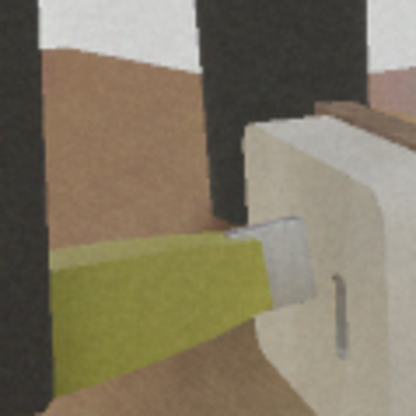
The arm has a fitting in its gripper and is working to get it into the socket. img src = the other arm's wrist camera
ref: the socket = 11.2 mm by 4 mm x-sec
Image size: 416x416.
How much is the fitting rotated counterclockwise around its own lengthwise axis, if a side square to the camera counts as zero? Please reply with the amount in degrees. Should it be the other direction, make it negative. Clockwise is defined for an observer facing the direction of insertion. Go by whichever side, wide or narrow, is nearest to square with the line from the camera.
-14
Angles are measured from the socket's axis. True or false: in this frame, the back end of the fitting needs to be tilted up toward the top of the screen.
True
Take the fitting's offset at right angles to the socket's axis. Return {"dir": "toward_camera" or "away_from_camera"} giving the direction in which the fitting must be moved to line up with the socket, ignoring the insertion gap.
{"dir": "away_from_camera"}
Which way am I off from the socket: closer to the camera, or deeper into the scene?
Closer to the camera.
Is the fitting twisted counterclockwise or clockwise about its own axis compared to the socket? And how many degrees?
6° counterclockwise
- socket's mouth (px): (340, 318)
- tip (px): (306, 256)
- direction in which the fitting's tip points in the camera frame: [0.92, -0.23, 0.32]
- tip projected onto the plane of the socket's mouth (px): (348, 249)
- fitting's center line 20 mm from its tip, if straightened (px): (142, 281)
